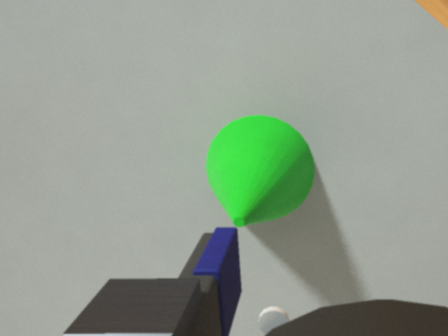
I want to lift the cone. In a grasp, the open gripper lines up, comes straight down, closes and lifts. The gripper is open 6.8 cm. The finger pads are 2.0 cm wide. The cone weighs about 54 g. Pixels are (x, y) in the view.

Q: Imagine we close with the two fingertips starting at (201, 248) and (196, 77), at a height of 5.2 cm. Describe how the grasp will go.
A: A finger catches its edge, and pushes it aside.
